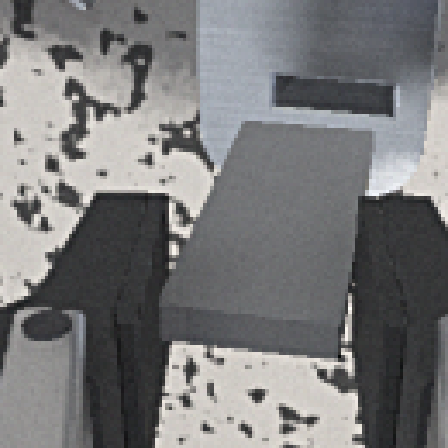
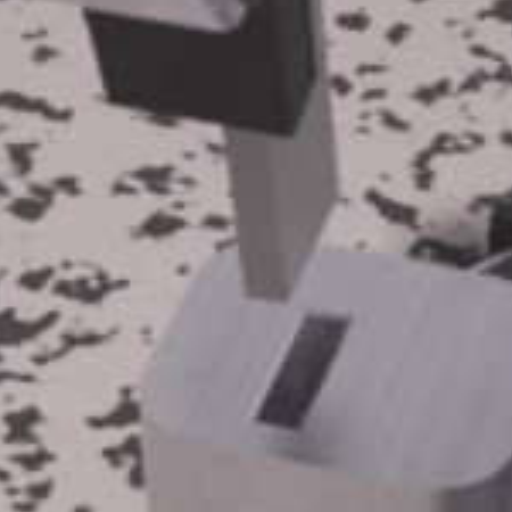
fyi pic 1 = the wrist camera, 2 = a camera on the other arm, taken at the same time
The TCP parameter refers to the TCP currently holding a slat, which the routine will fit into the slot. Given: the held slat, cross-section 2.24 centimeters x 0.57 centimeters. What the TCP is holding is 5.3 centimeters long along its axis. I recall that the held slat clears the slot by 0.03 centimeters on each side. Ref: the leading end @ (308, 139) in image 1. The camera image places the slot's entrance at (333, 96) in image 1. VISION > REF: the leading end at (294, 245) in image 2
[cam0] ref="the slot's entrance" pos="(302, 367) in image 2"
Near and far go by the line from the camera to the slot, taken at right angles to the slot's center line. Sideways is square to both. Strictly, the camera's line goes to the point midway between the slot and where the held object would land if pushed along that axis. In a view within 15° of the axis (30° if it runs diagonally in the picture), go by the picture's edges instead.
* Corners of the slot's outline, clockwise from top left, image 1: (274, 75), (395, 86), (392, 118), (273, 106)
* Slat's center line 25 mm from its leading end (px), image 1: (285, 213)
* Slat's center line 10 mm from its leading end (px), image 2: (286, 183)
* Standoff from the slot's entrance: 19.1 mm
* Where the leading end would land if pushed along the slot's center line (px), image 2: (294, 359)
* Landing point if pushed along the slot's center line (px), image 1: (326, 103)
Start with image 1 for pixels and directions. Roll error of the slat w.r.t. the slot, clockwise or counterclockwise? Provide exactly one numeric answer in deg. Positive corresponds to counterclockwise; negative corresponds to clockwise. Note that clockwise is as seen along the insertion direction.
0
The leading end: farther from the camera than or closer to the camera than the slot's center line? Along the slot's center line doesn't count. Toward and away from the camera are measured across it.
Farther
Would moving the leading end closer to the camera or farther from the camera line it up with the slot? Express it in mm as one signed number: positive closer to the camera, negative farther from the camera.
1.8
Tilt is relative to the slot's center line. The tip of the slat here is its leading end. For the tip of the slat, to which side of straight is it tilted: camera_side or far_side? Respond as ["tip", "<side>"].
["tip", "camera_side"]
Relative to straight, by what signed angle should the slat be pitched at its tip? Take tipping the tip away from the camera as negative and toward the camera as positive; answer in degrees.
-3°
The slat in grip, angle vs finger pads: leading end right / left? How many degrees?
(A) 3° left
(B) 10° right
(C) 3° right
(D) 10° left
B
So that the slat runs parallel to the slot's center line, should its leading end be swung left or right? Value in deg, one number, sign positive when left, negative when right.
-4
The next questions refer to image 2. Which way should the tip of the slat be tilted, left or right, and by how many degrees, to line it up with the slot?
Left, 5 degrees
